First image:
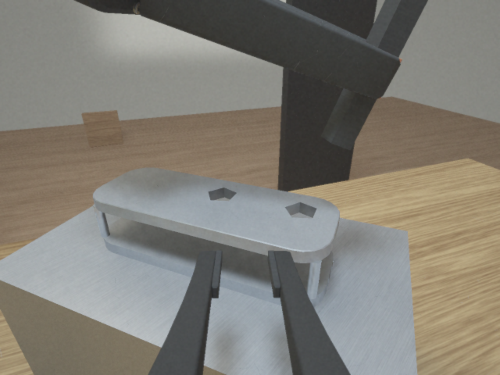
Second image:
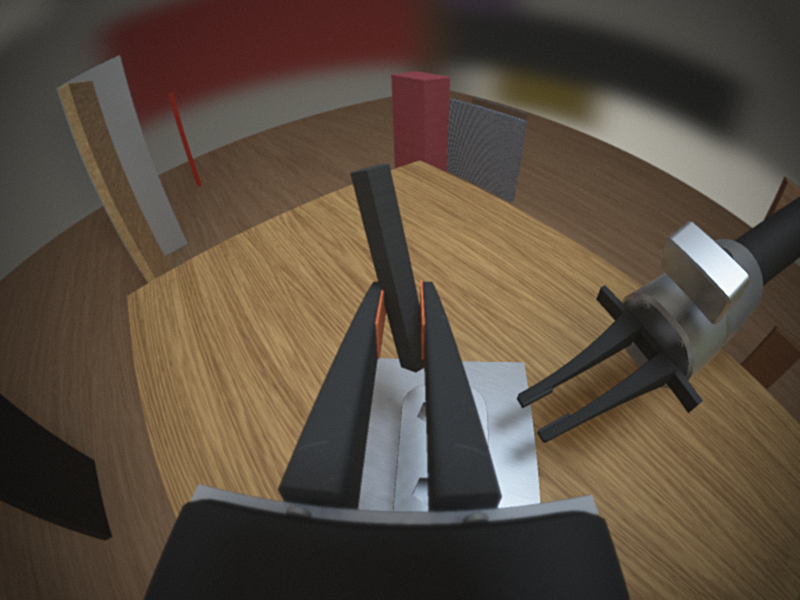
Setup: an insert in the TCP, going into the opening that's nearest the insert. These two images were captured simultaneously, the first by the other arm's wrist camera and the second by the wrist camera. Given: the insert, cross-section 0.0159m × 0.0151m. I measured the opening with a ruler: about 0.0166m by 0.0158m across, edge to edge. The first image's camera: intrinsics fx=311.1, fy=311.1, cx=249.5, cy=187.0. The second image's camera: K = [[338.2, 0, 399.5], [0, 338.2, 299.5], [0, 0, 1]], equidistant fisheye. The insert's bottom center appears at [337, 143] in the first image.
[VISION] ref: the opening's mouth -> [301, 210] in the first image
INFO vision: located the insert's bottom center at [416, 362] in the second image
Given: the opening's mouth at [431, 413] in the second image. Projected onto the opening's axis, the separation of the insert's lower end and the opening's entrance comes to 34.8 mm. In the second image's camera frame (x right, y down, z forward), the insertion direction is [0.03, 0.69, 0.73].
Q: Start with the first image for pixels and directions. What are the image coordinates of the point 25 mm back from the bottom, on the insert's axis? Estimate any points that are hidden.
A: [362, 92]

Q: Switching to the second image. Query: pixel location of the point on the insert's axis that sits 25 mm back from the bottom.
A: [406, 321]

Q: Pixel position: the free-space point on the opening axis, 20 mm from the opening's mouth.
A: [433, 397]

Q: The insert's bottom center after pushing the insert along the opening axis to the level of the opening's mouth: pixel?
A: [415, 393]

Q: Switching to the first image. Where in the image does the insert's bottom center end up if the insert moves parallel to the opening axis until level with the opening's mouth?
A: [328, 206]

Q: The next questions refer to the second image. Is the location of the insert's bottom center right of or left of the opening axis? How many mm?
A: 10.2 mm left

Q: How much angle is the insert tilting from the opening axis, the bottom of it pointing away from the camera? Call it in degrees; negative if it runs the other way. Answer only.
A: -18

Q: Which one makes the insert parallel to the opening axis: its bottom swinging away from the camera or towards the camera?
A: away

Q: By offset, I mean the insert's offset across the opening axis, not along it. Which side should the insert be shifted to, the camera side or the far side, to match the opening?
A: The camera side, 12.1 mm.

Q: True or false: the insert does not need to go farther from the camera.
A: True

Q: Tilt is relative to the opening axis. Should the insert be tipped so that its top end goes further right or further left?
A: right

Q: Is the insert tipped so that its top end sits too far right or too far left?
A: left
